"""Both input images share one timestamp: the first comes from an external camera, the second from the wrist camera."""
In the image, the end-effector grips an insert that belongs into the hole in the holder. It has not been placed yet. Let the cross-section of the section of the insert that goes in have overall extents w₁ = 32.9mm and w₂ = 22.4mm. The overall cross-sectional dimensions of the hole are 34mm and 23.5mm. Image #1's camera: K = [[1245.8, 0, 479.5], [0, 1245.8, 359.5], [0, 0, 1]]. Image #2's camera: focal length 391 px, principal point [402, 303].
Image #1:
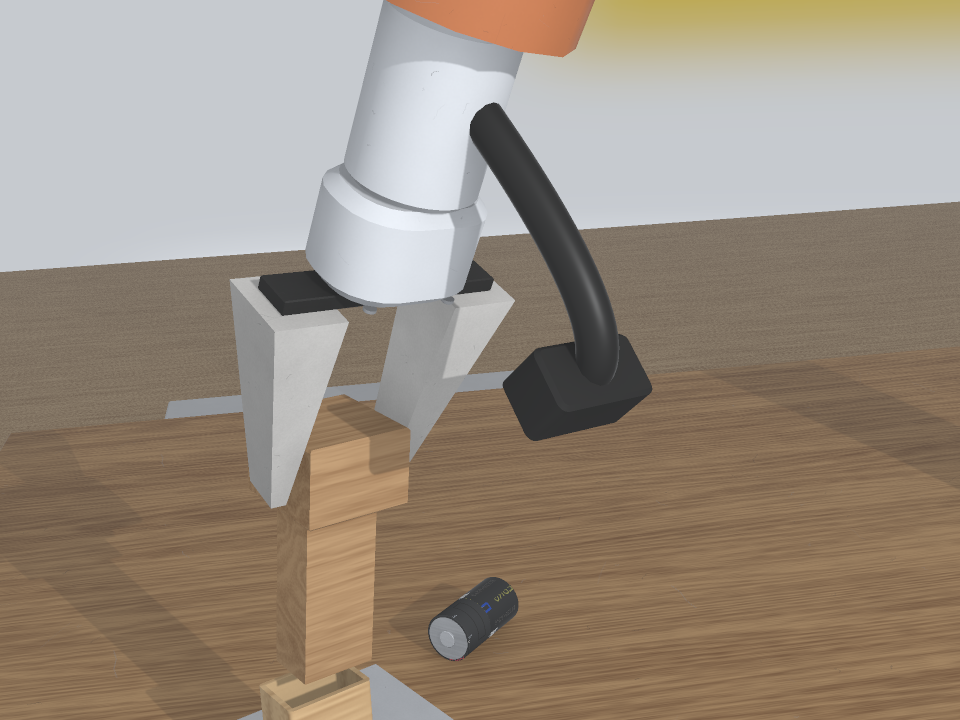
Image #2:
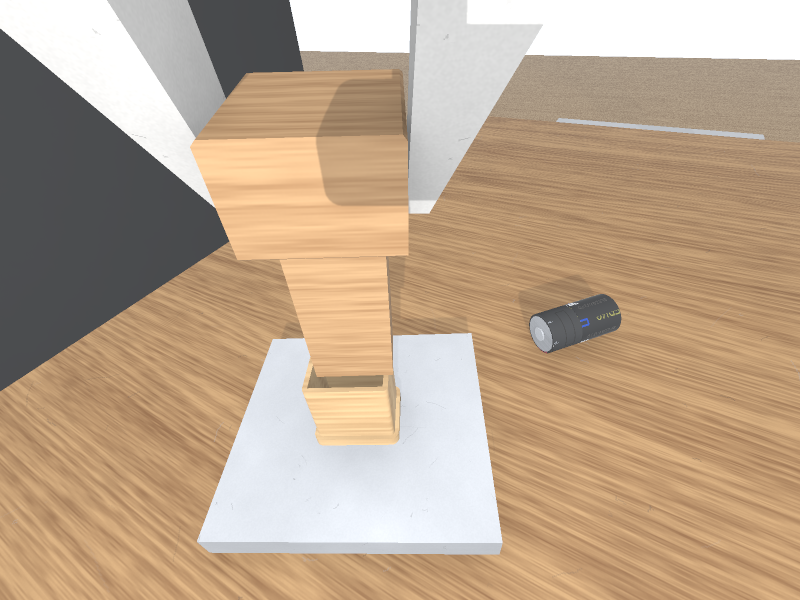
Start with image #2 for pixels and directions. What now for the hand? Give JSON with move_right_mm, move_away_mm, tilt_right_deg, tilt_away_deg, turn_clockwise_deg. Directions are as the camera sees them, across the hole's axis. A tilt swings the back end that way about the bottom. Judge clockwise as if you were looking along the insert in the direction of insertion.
{"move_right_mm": -5.0, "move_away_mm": 1.8, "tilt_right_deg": -2, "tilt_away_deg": 6, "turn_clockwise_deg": 3}
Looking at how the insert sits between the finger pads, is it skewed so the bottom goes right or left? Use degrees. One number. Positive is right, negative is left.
+1.8
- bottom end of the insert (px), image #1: [324, 660]
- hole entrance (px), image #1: [314, 682]
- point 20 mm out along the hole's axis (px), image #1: [310, 639]
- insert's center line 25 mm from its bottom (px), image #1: [325, 607]
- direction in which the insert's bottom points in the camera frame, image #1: [-0.06, 0.95, 0.32]
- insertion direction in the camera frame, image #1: [0.04, 0.96, 0.28]
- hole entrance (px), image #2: [348, 366]
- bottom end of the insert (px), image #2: [356, 354]
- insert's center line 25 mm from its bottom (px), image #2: [350, 318]
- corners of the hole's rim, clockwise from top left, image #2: [317, 348], [385, 346], [382, 386], [307, 388]
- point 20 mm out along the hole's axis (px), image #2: [340, 337]
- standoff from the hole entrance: 9 mm
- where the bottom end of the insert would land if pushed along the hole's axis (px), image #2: [359, 366]
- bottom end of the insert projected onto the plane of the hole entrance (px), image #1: [325, 678]
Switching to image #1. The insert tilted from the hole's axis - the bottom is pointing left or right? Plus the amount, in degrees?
left, 5.3°
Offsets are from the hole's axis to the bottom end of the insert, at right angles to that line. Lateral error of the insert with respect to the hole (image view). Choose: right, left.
Right
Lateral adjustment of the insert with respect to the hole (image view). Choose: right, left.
Left
